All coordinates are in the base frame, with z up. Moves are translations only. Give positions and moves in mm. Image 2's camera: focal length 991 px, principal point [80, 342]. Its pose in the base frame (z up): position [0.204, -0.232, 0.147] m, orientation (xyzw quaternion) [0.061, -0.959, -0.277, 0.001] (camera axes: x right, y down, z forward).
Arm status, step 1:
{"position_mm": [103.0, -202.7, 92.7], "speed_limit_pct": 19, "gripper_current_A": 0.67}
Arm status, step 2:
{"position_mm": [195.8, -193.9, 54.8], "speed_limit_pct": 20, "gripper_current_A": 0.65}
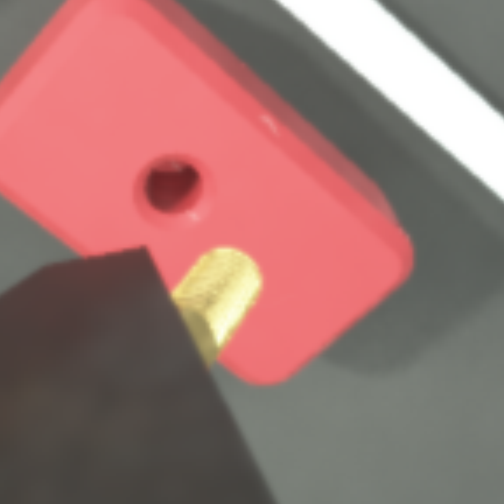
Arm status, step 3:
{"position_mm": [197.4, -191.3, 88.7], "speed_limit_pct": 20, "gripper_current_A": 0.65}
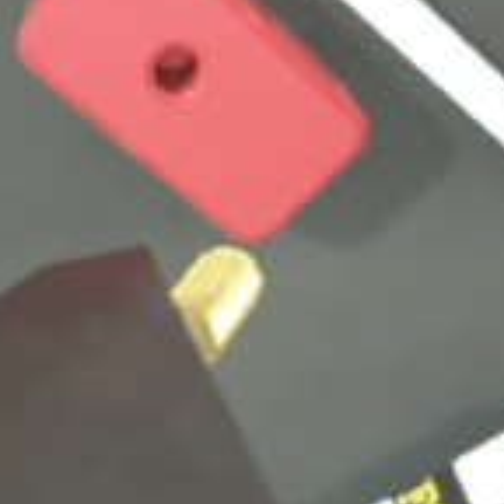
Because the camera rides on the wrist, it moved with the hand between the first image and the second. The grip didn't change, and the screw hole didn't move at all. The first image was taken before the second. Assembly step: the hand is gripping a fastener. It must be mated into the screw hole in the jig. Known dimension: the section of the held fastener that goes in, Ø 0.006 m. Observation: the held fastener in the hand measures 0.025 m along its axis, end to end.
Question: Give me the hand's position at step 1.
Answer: [103.0, -202.7, 92.7]

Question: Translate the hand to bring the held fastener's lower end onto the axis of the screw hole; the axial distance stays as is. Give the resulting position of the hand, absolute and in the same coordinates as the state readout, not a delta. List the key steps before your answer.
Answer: Now at [197.4, -191.3, 88.7]
Move by [1.8, -0.4, 0.0]
x: 197.4 + 1.8 = 199.2
y: -191.3 - 0.4 = -191.7
z: 88.7 + 0.0 = 88.7
=> [199.2, -191.7, 88.7]

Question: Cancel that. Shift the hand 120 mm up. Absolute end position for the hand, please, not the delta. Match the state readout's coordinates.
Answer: [197.4, -191.3, 208.7]
